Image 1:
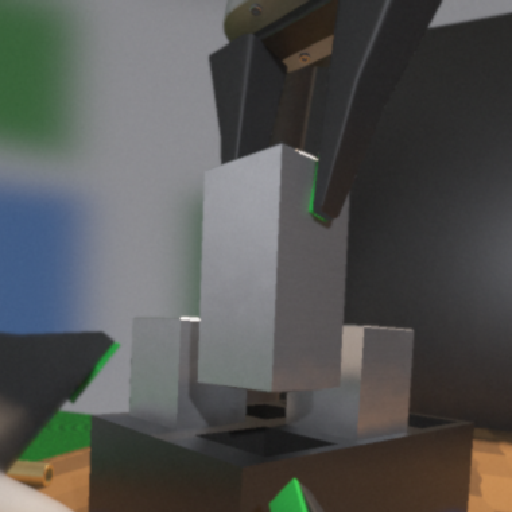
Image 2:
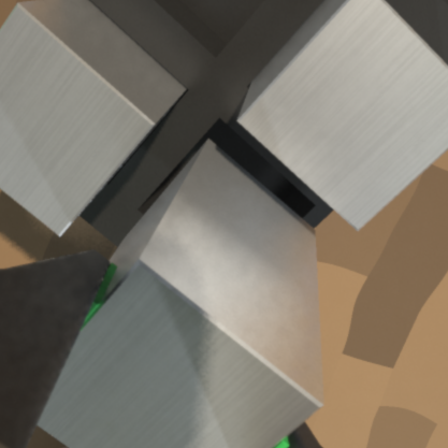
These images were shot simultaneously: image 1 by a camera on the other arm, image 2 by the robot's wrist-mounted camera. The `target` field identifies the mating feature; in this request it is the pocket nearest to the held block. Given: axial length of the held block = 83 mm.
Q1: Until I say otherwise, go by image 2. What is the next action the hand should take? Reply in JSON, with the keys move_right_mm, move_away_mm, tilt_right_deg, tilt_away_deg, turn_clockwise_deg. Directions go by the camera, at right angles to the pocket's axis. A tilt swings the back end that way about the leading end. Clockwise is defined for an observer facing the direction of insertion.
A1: {"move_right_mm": -0.1, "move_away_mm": -0.2, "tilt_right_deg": 1, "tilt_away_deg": 0, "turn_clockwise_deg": 2}
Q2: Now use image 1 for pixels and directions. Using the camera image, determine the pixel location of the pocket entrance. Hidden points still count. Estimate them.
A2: (265, 439)
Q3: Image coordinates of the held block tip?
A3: (268, 385)
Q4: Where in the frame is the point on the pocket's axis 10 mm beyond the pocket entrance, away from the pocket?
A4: (266, 414)
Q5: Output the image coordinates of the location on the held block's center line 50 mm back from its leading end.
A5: (273, 258)
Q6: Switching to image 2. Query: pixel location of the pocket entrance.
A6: (225, 207)
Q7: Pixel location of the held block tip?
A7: (218, 233)
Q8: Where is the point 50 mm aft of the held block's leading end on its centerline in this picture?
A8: (191, 315)
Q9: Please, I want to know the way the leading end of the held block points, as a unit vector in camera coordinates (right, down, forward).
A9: [0.12, -0.41, 0.91]
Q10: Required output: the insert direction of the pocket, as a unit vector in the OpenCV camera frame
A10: [0.11, -0.42, 0.90]
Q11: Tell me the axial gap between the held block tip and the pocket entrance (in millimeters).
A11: 22 mm
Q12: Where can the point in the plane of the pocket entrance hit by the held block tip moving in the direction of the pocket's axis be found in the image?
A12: (225, 208)
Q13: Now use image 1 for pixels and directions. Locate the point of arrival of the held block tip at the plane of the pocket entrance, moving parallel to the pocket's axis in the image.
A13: (265, 439)
